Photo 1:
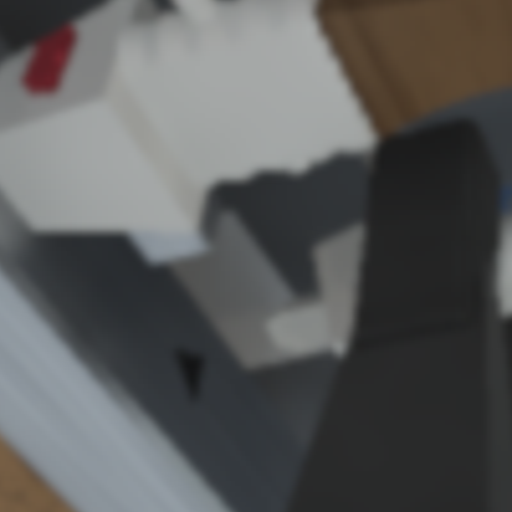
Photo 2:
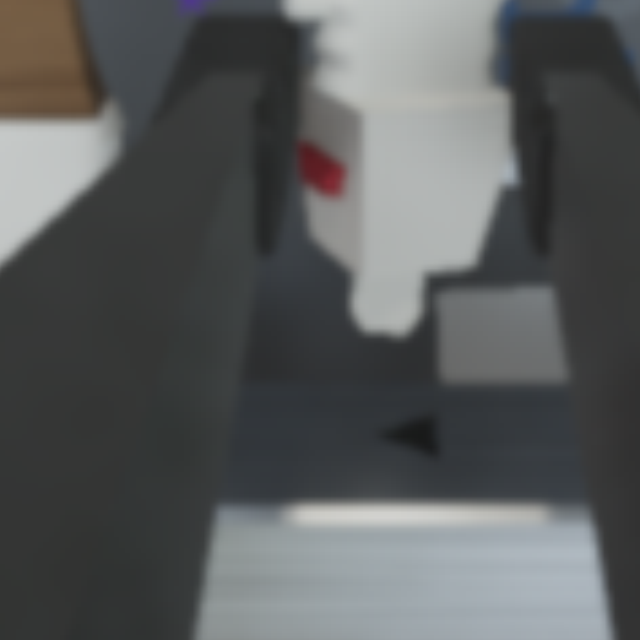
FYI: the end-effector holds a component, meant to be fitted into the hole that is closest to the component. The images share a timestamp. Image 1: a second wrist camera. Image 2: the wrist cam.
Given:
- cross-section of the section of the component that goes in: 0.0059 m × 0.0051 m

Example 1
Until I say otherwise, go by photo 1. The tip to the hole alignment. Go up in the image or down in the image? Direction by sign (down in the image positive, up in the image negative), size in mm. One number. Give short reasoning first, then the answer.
Tip at [271, 327], hole at [191, 370]
Gap along the axis ≈ 10.4 mm
Pushed straight in, it lands at [181, 346]
Its miss has a component of 25.9 px up in the image
Scale that way ≈ 9.45 px/mm
Offset = 25.9 / 9.45 = 2.7 mm
Answer: 2.7
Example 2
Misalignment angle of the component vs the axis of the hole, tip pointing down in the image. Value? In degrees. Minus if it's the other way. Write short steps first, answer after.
Tip at [271, 327]
20 mm back along its center line: [456, 279]
If it were straight, that would be at [453, 288]
The difference has a component of 8.8 px up in the image
At about 9.9 px/mm, that's 8.8 / 9.9 = 0.9 mm
Its back end leans asin(0.9 / 20) = 3° that way, so its tip points down in the image
Answer: 3
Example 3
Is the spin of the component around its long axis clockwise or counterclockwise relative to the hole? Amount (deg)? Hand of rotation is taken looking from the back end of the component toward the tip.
27° counterclockwise
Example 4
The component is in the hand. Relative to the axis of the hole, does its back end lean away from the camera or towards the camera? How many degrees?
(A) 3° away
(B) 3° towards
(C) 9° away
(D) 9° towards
C
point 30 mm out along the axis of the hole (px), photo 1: [457, 315]
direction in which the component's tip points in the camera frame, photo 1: [-0.96, 0.25, 0.09]
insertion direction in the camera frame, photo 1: [-0.95, 0.20, 0.24]
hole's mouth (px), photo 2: [415, 434]
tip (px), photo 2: [385, 326]
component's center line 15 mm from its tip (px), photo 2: [397, 166]
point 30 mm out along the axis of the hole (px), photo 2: [416, 131]
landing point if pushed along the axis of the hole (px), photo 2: [385, 425]
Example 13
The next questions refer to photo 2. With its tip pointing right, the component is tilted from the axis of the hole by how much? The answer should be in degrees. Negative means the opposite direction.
-4
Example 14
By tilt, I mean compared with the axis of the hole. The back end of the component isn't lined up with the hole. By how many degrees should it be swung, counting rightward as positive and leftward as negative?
-4°
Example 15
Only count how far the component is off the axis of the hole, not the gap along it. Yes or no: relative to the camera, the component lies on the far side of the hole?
Yes
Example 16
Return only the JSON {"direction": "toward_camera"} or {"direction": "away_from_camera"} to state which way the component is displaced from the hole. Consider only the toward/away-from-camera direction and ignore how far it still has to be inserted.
{"direction": "away_from_camera"}
